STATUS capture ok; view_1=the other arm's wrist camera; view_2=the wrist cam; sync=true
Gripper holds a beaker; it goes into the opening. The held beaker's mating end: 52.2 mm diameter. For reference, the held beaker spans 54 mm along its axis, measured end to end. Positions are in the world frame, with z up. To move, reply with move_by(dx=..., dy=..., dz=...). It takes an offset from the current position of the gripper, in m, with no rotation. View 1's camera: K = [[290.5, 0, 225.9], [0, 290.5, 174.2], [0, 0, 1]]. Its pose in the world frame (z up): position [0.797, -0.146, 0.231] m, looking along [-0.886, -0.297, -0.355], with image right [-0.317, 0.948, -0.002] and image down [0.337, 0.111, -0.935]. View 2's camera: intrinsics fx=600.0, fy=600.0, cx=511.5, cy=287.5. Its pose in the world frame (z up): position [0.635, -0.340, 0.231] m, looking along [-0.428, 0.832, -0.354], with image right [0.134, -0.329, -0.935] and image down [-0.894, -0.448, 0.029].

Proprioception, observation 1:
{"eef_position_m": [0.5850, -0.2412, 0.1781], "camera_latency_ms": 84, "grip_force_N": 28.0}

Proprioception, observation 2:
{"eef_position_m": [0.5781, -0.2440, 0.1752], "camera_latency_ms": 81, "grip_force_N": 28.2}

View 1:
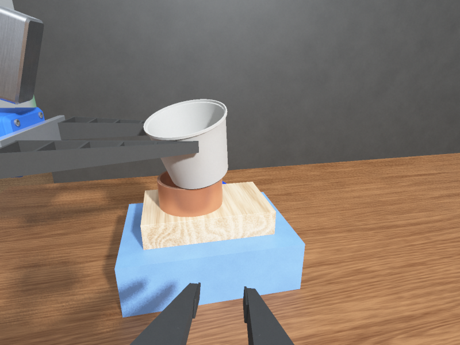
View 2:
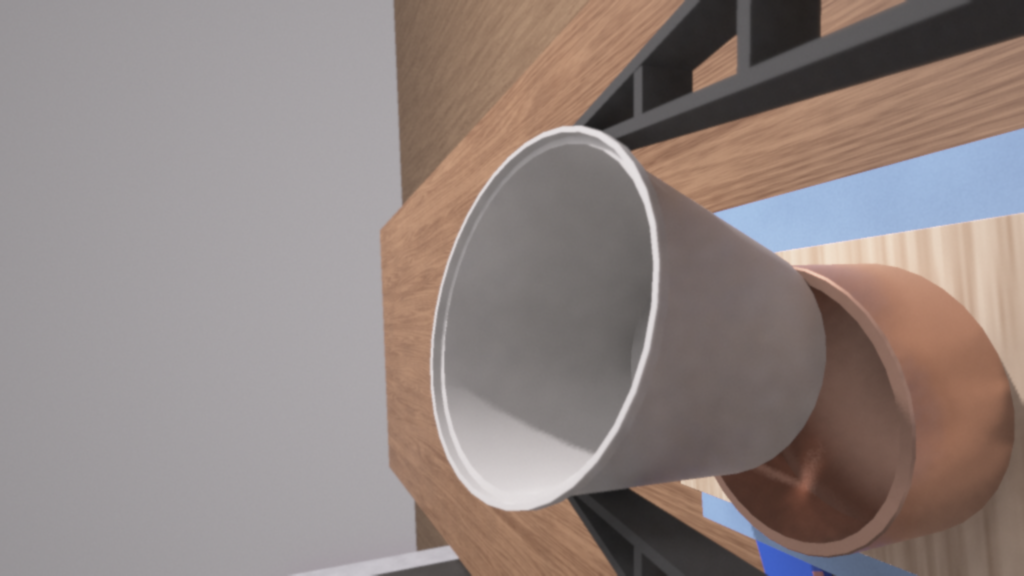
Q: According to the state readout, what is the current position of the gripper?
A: [0.5781, -0.2440, 0.1752]
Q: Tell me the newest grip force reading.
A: 28.2 N
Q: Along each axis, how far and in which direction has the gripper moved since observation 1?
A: [-0.0069, -0.0028, -0.0029]
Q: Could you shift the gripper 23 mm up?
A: move_by(dx=0.0000, dy=0.0000, dz=0.0230)
